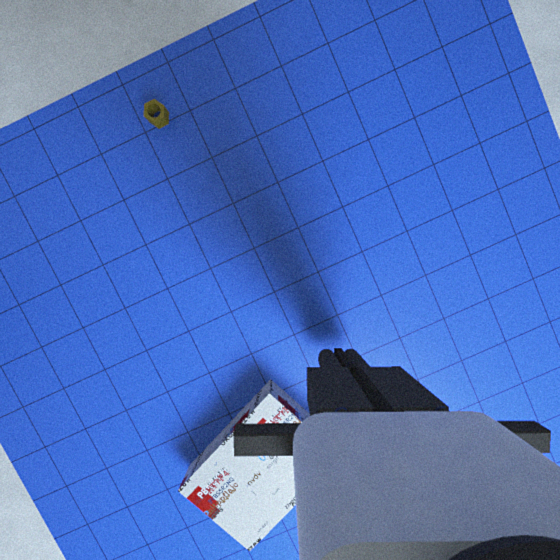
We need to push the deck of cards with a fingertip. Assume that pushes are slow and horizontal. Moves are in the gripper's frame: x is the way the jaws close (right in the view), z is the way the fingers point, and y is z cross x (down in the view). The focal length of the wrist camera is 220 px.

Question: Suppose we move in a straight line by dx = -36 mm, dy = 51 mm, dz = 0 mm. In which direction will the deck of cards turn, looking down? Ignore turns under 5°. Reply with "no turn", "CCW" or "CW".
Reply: no turn

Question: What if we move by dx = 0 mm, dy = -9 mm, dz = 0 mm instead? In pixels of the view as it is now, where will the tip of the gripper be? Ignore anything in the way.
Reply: (337, 344)

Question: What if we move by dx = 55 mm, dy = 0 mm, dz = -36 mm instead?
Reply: (467, 386)

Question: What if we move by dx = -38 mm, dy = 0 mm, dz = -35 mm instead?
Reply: (279, 387)

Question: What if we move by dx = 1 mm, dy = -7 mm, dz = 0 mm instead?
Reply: (339, 346)
